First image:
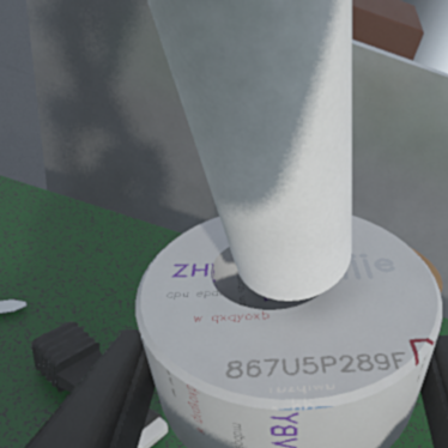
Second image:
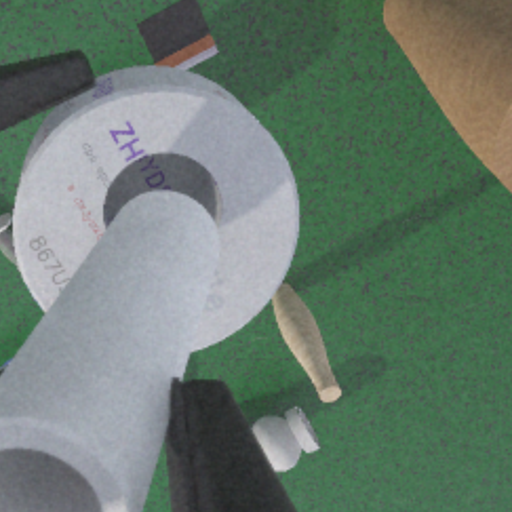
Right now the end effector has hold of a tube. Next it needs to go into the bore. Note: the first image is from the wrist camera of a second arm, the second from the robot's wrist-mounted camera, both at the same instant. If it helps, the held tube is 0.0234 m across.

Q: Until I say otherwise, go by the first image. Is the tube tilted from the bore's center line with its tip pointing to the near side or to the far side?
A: Far side

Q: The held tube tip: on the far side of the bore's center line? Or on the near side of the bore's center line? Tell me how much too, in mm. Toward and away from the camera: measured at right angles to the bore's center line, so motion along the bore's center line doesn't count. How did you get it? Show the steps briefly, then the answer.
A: The first image: tip at (293, 252), bore at (271, 269)
The second image: tip at (163, 244), bore at (162, 211)
Let g be the gap along the axis, d the offset away from the first image's camera, and s the offset to the right in the first image
s ≈ 4.5 mm
In the first image it looks 3.3 mm out along the axis: 0.79 g + 0.62 d - 0.02 s = 3.3
In the second image it looks -1.8 mm across the axis (right is positive): 0.99 d + 0.13 s = -1.8
Solving: g = 6.2 mm, d = -2.4 mm
So: Near side, 2.4 mm

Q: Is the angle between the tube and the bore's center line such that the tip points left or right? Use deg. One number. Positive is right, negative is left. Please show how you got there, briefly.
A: Tip at (293, 252)
30 mm back along its center line: (271, 121)
If it were straight, that would be at (296, 98)
The difference has a component of 24.7 px left
At about 6.55 px/mm, that's 24.7 / 6.55 = 3.8 mm
Its tail end leans asin(3.8 / 30) = 7° that way, so its tip points right
So: 7

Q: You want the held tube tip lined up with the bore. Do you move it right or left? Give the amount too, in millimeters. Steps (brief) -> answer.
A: Tip at (293, 252), bore at (271, 269)
Gap along the axis ≈ 6.1 mm
Pushed straight in, it lands at (292, 276)
Its miss has a component of 21.3 px right
Scale that way ≈ 4.71 px/mm
Offset = 21.3 / 4.71 = 4.5 mm
So: Left, 4.5 mm
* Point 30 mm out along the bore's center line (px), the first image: (268, 130)
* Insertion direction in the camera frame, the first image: [-0.03, 0.76, 0.65]
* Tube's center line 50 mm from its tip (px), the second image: (110, 353)
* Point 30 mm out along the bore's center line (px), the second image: (179, 265)
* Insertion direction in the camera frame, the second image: [-0.02, -0.45, 0.89]
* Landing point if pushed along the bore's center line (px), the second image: (161, 234)
